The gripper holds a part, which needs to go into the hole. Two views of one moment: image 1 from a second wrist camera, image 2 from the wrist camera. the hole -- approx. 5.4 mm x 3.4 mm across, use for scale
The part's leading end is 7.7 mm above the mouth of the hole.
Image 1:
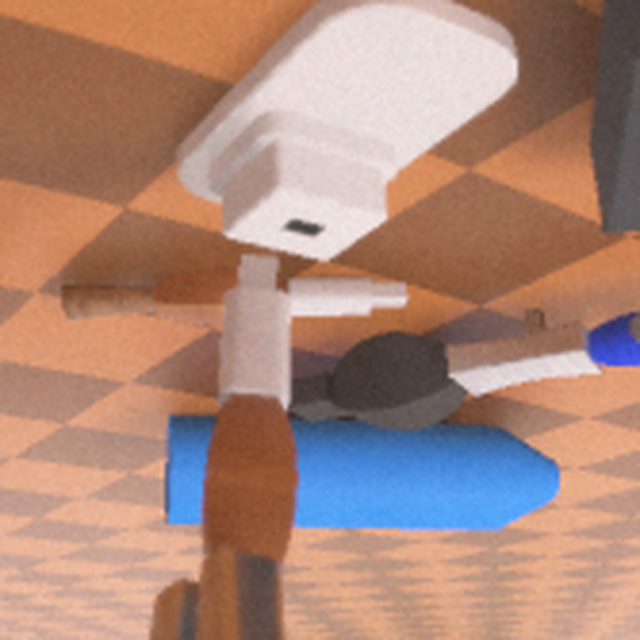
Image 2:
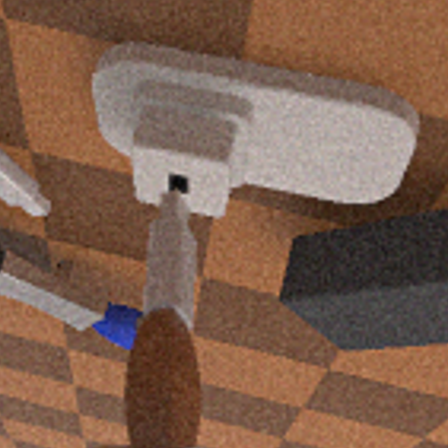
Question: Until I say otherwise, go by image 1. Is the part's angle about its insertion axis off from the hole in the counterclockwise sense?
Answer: Yes.
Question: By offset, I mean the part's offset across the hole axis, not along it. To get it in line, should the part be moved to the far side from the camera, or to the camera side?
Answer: To the far side from the camera, 5.5 mm.
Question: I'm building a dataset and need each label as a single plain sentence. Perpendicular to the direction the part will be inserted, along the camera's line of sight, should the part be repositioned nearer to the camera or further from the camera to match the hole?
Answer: It should be repositioned further from the camera.
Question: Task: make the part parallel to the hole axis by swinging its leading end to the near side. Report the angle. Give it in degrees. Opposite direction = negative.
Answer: 14.7
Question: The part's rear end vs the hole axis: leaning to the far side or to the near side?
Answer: near side
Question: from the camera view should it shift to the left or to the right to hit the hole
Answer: to the right
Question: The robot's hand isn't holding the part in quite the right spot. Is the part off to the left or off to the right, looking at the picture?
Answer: It's off to the left.
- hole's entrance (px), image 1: (304, 227)
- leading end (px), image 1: (258, 262)
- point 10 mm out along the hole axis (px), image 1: (306, 292)
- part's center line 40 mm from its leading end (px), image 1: (247, 532)
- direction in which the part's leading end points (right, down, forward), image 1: [0.07, -0.89, 0.45]
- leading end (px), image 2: (175, 199)
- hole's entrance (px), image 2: (178, 183)
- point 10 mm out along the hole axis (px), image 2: (164, 235)
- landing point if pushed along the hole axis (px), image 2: (186, 158)
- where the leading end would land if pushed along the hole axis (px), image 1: (257, 211)
